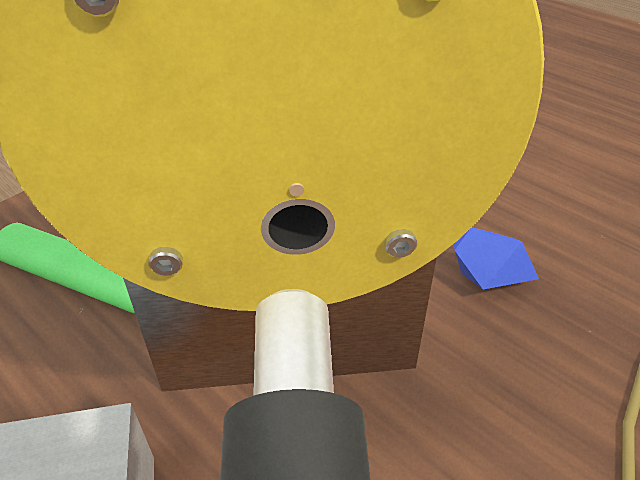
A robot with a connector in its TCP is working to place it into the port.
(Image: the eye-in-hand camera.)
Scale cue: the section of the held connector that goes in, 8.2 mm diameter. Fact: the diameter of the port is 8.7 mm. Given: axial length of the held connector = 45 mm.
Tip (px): [291, 303]
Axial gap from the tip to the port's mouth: 0.0185 m
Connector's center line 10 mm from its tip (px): [293, 383]
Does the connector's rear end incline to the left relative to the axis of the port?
Yes
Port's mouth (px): [298, 227]
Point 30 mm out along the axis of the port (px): [320, 414]
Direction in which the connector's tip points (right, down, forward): [-0.05, -0.76, 0.64]
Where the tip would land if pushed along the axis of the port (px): [282, 202]
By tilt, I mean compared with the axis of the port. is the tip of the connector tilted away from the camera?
no
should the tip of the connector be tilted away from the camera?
yes
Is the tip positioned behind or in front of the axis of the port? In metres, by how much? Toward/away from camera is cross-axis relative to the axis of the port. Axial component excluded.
In front, 0.0051 m
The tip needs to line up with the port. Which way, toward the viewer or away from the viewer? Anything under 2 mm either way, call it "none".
Away
